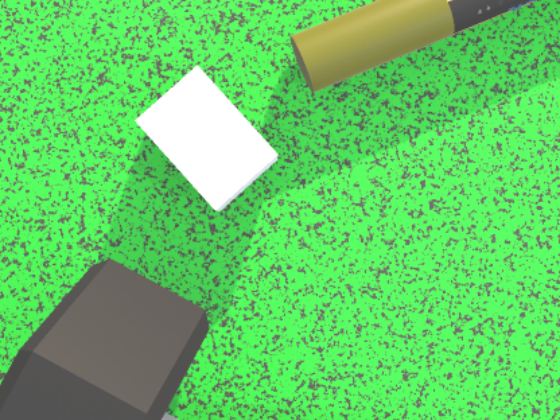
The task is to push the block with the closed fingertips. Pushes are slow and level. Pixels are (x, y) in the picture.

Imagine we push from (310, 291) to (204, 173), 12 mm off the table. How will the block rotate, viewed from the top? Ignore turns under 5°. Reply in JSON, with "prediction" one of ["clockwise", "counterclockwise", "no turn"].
{"prediction": "clockwise"}
